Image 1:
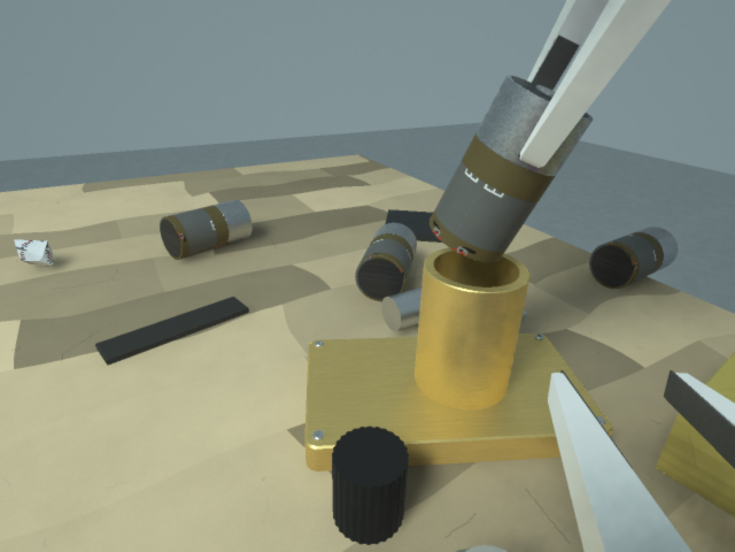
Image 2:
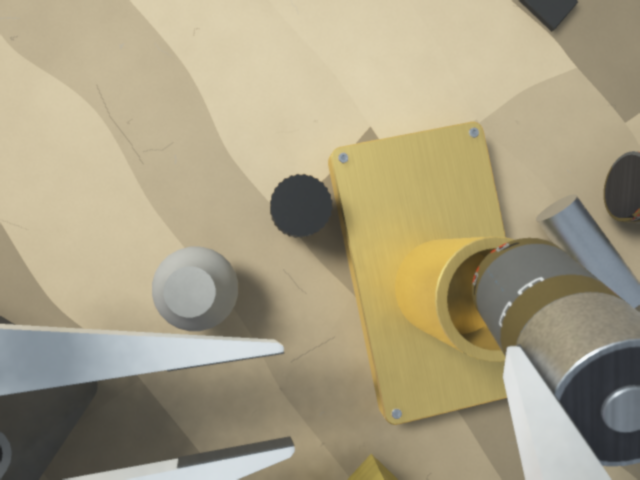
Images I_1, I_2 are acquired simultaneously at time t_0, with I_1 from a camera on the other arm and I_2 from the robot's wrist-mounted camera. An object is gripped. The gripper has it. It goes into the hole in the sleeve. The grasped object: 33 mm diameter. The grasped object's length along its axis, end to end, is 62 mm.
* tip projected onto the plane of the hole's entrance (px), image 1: (461, 262)
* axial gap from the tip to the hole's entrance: 11 mm
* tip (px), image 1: (465, 238)
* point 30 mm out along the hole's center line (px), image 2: (542, 309)
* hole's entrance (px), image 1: (476, 267)
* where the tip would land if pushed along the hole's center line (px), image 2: (507, 282)
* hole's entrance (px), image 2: (496, 299)
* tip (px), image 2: (522, 285)
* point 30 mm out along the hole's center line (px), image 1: (486, 197)
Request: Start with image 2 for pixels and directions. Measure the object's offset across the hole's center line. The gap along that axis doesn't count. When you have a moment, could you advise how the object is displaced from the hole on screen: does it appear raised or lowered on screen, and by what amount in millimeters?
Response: Raised, 6 mm
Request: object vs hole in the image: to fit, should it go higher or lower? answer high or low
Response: low
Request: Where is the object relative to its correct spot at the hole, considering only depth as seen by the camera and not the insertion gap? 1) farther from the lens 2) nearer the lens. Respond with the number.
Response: 1
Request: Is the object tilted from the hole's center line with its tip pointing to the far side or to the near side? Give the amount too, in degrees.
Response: far side, 1°
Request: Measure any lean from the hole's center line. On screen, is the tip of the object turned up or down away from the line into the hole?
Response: up
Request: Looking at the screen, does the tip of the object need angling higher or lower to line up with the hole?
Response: Lower
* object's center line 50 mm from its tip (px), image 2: (601, 376)
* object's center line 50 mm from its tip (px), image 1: (532, 125)
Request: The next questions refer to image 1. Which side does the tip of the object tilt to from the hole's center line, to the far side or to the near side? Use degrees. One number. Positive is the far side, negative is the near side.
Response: 3
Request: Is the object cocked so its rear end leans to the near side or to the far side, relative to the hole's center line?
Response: near side
